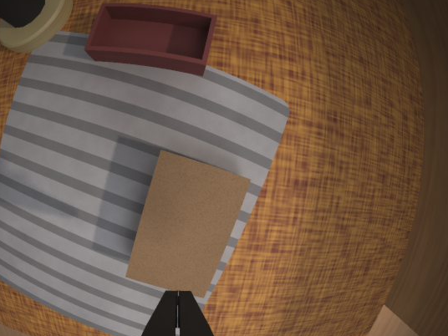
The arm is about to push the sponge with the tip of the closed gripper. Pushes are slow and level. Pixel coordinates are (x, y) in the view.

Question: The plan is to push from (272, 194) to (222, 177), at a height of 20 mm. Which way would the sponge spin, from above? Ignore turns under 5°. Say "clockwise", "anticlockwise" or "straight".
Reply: anticlockwise
